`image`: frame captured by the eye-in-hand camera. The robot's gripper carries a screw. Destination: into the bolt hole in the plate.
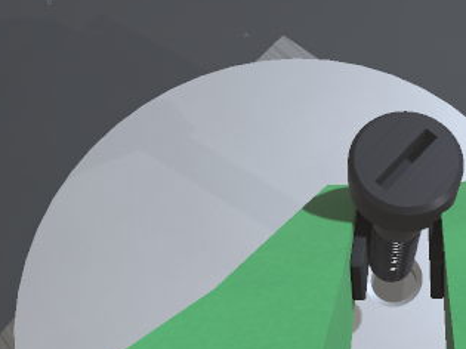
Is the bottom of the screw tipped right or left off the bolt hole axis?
Left

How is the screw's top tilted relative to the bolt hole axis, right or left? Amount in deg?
Right, 5 degrees

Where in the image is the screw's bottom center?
[391, 262]

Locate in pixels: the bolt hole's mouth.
[393, 278]

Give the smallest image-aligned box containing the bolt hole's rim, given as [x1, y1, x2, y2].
[370, 257, 416, 300]

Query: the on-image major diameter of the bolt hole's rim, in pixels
46 px

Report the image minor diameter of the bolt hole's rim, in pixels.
43 px

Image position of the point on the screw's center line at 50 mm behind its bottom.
[406, 161]

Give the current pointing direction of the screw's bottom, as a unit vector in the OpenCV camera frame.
[-0.03, 0.31, 0.95]

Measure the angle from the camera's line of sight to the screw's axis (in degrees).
19 degrees

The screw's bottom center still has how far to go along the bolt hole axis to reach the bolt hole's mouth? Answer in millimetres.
12 mm

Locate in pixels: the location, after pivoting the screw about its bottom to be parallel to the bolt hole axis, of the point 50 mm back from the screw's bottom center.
[376, 163]

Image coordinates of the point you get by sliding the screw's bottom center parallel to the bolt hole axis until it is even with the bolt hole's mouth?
[393, 278]
